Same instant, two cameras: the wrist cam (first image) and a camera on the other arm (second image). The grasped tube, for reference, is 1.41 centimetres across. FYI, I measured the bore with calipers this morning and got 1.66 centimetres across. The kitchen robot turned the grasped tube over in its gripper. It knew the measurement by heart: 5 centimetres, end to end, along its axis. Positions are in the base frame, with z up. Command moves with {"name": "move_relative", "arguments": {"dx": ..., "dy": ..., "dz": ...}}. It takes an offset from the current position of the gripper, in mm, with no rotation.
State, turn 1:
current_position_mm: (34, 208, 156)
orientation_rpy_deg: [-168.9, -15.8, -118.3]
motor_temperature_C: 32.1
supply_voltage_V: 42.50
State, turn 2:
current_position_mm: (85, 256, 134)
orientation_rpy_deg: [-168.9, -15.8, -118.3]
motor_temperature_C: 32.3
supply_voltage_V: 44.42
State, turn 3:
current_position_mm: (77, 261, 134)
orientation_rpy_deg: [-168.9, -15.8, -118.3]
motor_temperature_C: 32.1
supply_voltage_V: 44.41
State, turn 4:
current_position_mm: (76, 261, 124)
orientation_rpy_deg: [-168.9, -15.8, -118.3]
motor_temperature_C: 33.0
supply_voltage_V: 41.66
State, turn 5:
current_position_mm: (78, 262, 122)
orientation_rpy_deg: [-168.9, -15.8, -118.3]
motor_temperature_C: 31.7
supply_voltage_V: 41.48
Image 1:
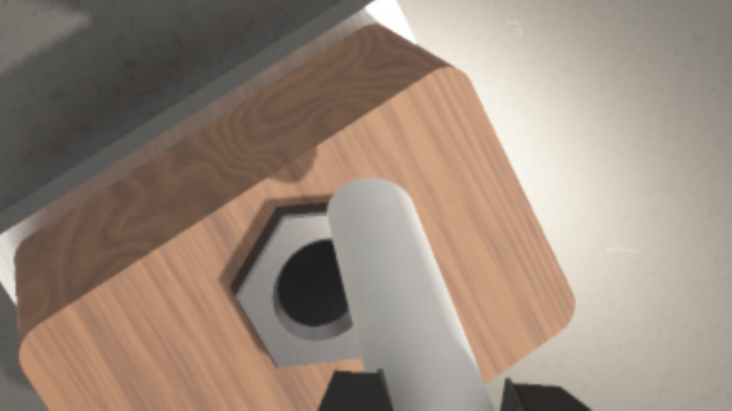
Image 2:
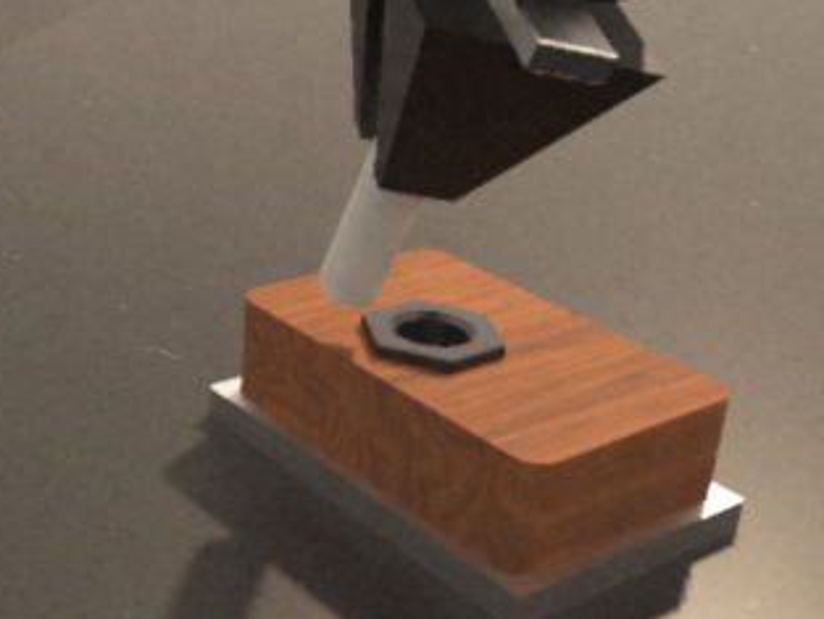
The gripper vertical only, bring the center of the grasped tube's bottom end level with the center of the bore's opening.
{"name": "move_relative", "arguments": {"dx": 0, "dy": 0, "dz": -9}}
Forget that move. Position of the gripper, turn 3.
(77, 261, 134)
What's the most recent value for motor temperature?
31.7 C
